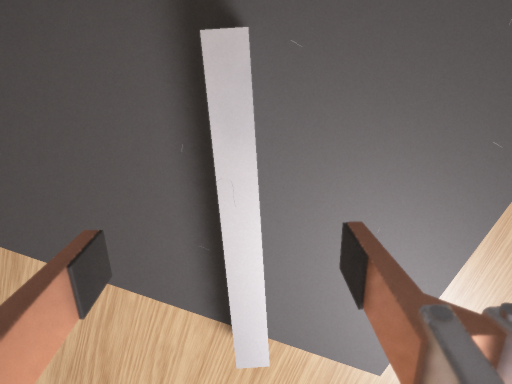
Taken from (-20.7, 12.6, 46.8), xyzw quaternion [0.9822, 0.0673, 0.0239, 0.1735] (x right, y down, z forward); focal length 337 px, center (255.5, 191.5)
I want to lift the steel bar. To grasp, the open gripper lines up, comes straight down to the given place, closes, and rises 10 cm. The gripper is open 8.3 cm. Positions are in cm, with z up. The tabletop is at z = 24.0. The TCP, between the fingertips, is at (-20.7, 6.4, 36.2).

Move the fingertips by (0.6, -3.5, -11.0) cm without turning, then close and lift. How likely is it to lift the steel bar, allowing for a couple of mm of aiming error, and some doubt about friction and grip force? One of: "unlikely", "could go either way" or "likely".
could go either way
